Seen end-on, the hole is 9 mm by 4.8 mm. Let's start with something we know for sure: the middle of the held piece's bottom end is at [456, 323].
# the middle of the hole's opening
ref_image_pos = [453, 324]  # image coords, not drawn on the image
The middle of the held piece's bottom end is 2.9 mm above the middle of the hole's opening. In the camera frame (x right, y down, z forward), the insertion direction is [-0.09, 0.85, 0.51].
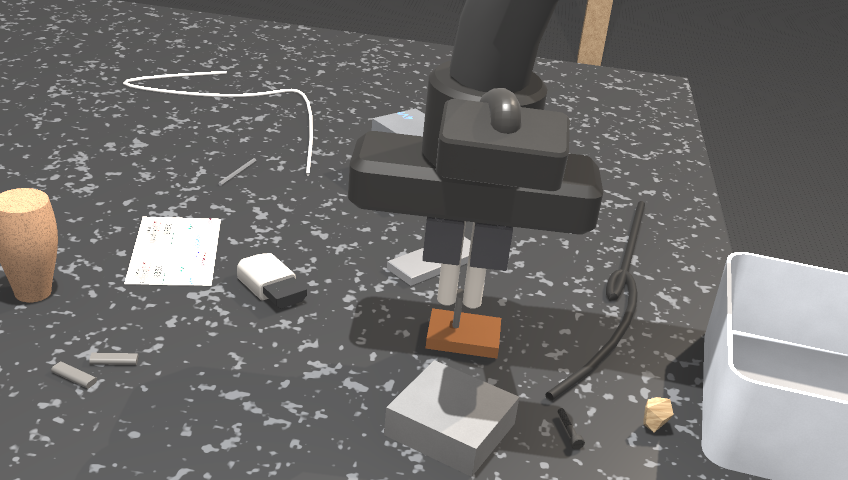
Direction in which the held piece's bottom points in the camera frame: [-0.08, 0.76, 0.65]
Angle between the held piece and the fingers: 9.6°
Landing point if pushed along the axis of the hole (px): [455, 327]

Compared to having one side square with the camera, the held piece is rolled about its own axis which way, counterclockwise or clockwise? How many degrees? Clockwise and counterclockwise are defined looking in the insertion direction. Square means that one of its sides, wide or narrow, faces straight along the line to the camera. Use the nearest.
Can't tell exactly from this view: probably between 10.0° clockwise and 20.0° counterclockwise. I'd look again from closer, or from another side.

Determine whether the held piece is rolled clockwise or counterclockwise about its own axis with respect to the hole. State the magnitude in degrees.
Can't tell exactly from this view: somewhere between 17.0° clockwise and 14.0° counterclockwise. A closer look or another angle would help.

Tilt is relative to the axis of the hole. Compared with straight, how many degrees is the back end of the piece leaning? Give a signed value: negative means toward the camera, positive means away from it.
-9.6°

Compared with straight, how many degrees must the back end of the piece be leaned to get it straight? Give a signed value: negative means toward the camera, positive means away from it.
+9.6°
